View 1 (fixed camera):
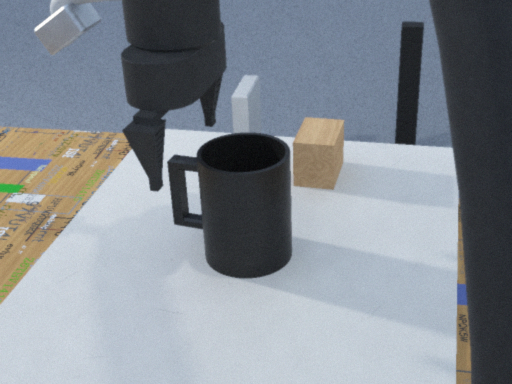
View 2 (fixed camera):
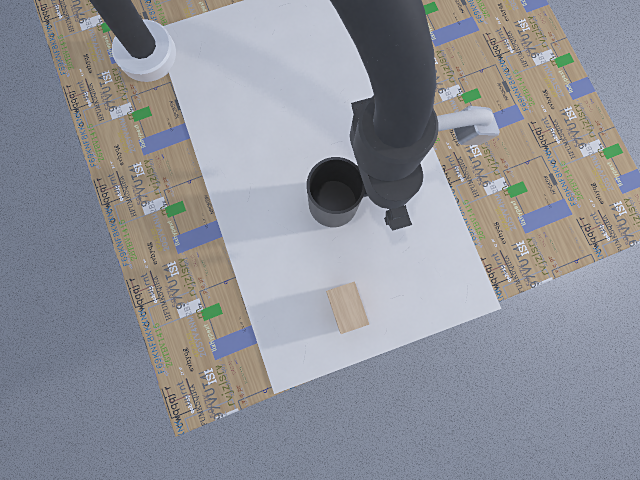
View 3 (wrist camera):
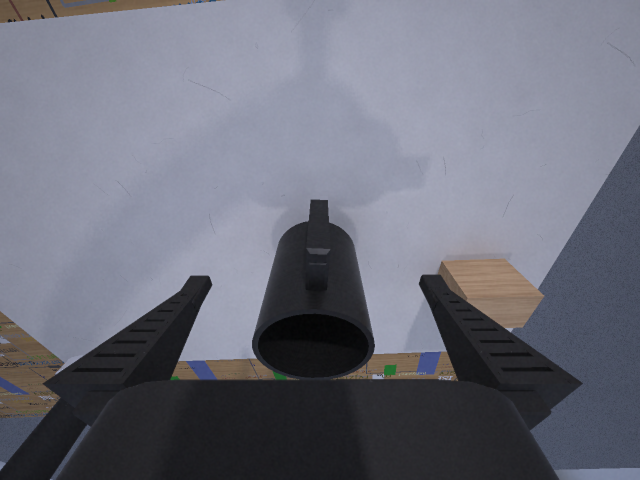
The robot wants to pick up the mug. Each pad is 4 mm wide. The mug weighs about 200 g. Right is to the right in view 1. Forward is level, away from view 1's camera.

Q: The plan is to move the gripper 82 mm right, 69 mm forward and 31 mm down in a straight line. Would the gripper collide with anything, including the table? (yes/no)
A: yes
